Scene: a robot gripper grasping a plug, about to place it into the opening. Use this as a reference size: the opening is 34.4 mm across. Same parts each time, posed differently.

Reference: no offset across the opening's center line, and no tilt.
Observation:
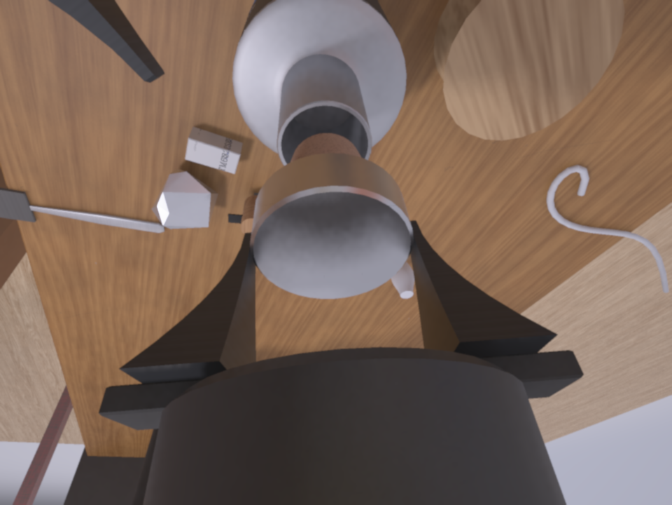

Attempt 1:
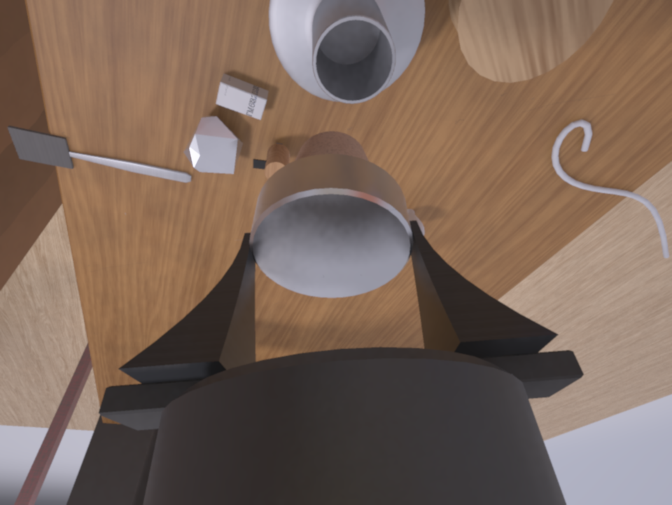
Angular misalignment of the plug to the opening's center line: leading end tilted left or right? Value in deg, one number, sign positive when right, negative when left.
2

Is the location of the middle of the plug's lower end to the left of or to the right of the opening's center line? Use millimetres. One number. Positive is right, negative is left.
-14

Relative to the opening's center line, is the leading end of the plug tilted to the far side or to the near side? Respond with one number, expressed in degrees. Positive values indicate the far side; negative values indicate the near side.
-1
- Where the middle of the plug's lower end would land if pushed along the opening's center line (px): [327, 94]

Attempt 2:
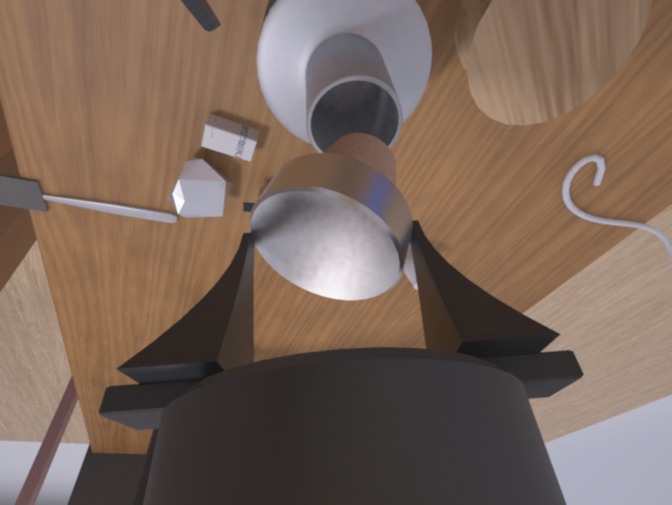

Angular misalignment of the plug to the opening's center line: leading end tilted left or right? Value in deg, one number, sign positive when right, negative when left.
21

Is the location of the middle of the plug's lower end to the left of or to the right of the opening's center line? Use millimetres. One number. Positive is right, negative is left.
0
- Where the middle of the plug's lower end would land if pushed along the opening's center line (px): [357, 139]

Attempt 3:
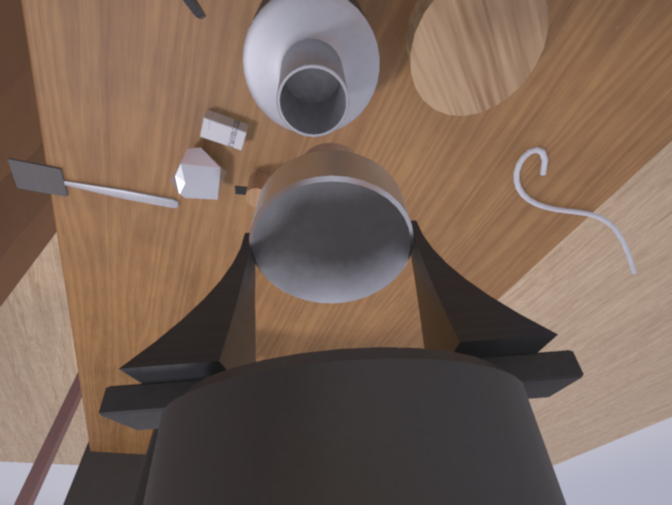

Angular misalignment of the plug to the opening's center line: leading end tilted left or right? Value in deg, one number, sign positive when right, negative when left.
2

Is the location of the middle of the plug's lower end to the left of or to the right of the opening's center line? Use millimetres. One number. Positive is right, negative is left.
6

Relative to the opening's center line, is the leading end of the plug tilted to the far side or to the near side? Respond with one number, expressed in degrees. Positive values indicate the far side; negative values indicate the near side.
4
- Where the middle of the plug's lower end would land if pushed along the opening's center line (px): [324, 102]

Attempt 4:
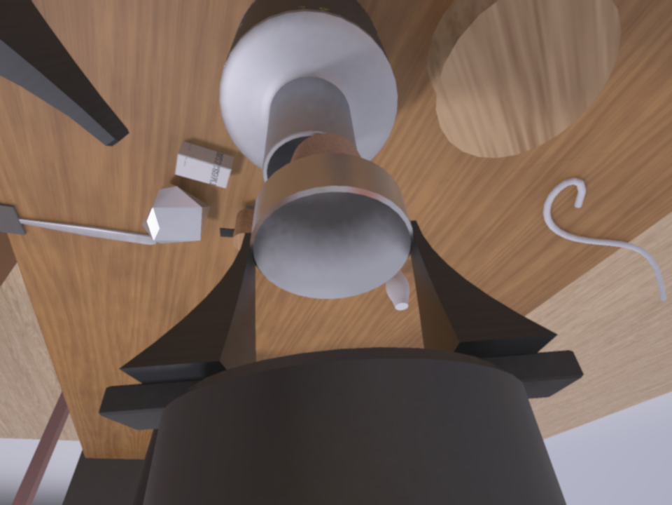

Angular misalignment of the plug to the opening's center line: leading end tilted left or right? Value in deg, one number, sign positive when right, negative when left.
0

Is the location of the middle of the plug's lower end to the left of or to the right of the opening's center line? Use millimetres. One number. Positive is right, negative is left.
6

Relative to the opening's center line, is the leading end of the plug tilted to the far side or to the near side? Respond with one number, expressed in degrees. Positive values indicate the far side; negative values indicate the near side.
1
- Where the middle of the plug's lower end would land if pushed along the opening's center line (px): [326, 163]

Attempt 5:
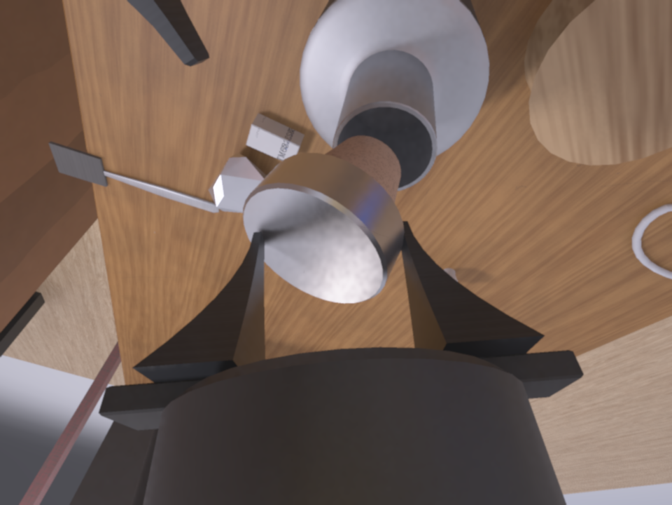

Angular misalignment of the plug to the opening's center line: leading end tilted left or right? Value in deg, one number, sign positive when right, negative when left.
17

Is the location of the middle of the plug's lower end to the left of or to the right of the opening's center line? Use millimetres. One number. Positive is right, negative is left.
-5

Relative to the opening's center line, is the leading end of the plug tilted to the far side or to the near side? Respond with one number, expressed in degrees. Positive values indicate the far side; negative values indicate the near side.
-2
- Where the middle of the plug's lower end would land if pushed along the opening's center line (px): [368, 161]

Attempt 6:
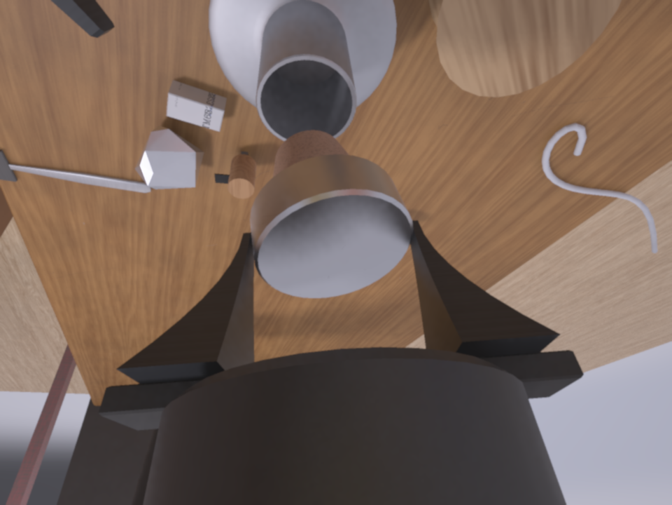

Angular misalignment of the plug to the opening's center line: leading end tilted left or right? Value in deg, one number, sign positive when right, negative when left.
-9

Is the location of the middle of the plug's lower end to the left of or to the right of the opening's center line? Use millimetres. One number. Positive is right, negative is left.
0

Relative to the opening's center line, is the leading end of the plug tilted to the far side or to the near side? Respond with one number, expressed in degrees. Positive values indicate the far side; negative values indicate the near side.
4
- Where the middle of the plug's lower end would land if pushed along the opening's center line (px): [308, 129]

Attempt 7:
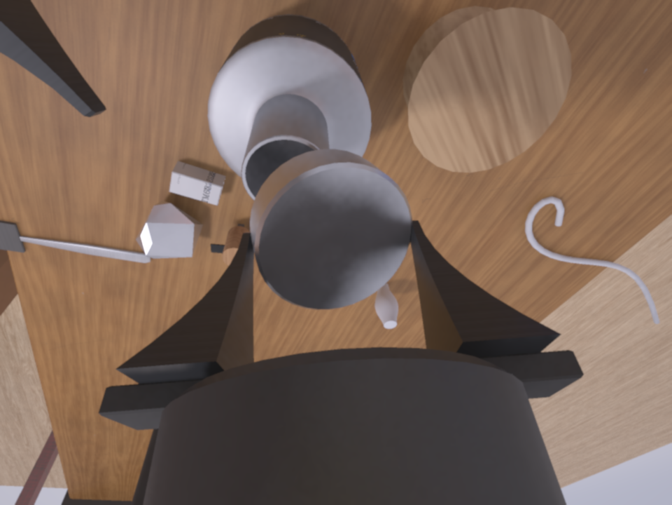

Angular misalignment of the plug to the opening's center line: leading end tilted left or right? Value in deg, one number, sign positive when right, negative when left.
-12

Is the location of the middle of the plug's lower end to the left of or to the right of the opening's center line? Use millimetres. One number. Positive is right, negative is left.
7

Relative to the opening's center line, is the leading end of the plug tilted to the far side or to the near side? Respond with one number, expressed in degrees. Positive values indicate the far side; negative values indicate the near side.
14
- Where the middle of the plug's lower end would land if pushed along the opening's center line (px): [305, 174]
